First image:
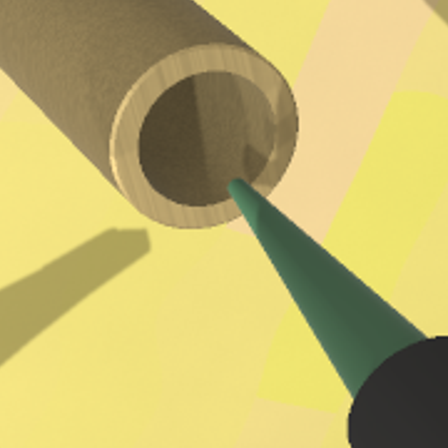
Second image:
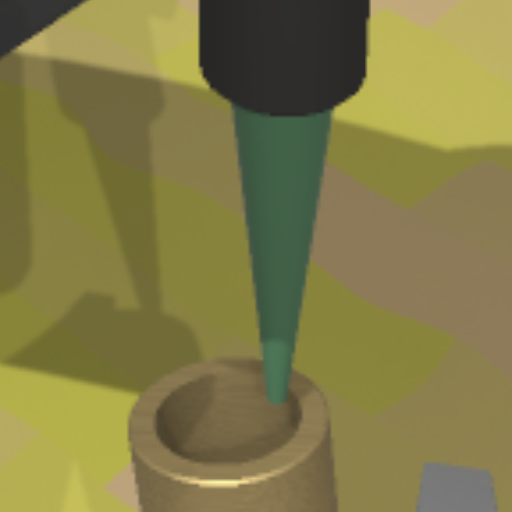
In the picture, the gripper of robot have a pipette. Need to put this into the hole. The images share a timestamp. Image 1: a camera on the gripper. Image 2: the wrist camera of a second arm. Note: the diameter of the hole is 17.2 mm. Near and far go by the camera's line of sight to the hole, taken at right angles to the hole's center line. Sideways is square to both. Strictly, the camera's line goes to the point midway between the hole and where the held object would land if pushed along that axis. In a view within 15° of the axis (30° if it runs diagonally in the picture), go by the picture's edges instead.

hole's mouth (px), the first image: (208, 139)
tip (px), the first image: (236, 186)
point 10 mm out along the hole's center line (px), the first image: (244, 173)
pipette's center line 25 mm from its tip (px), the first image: (331, 297)
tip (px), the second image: (277, 397)
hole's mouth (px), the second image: (228, 417)
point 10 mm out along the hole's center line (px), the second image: (219, 350)
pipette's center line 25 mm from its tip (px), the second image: (280, 227)
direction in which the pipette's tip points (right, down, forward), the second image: [-0.11, 0.67, 0.73]
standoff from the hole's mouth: 2.5 mm
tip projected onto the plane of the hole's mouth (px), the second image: (278, 414)
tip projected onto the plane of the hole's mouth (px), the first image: (228, 178)
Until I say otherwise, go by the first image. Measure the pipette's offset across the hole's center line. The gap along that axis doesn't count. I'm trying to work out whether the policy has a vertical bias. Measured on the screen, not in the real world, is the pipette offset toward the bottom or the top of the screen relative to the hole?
Bottom
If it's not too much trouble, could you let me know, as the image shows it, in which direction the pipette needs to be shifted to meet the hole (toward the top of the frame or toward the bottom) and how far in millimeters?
Toward the top of the frame, 1.8 mm
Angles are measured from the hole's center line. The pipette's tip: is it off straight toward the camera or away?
Toward, by 4.5°.
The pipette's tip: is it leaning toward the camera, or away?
toward
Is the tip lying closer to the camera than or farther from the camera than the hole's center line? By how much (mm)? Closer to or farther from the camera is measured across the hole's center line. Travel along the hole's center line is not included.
5.6 mm farther
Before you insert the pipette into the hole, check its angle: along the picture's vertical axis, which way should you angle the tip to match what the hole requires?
Down
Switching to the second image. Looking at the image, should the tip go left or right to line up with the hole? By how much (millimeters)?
5.9 mm left
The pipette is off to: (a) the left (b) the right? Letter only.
b
